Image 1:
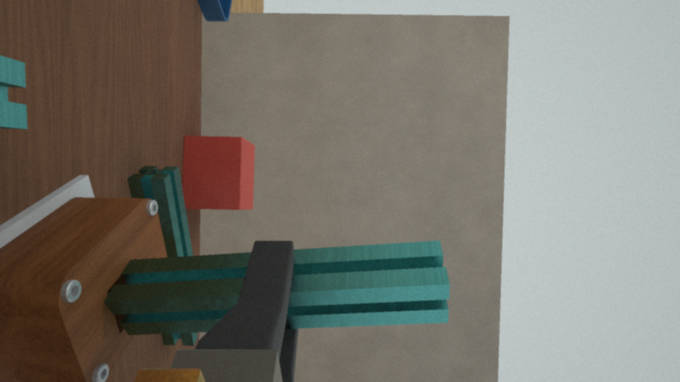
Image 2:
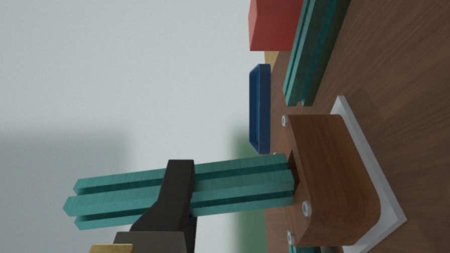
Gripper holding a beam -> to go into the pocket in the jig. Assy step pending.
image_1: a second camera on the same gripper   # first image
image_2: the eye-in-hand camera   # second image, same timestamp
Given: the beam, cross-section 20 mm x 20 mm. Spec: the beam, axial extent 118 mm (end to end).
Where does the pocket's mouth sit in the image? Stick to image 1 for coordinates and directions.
(127, 295)
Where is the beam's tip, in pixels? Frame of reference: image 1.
(129, 296)
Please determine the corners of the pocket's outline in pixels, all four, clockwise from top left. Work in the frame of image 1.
(135, 258), (145, 298), (120, 334), (106, 291)
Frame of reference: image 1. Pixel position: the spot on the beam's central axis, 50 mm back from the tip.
(255, 290)
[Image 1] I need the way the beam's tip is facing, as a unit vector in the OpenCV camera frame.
[-0.99, 0.08, 0.11]
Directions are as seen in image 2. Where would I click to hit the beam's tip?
(288, 178)
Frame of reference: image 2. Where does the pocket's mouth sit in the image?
(291, 174)
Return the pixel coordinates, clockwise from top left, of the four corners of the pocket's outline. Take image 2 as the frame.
(291, 148), (300, 181), (291, 200), (285, 169)
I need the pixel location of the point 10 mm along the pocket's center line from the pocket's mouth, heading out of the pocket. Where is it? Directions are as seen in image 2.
(273, 174)
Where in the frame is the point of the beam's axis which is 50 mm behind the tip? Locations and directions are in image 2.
(198, 189)
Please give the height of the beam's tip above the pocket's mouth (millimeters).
1.9 mm
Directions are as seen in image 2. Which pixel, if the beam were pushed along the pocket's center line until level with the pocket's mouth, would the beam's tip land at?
(292, 178)
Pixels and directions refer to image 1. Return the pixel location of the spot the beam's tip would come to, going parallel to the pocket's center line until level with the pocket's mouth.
(124, 296)
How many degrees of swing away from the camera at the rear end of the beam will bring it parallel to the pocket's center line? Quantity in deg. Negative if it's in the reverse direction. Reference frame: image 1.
+7
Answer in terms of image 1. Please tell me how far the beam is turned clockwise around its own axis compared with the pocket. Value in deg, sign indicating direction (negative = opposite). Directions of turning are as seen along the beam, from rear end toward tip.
-11
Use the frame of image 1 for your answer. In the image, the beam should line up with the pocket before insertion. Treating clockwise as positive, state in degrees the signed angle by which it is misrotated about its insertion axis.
-11°
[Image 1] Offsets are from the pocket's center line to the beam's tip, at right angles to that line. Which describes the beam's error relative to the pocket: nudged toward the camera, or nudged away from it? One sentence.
It's nudged toward the camera.
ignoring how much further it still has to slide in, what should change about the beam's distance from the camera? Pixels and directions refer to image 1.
make it farther
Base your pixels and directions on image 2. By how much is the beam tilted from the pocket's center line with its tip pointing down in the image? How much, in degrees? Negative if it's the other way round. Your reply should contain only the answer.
-6
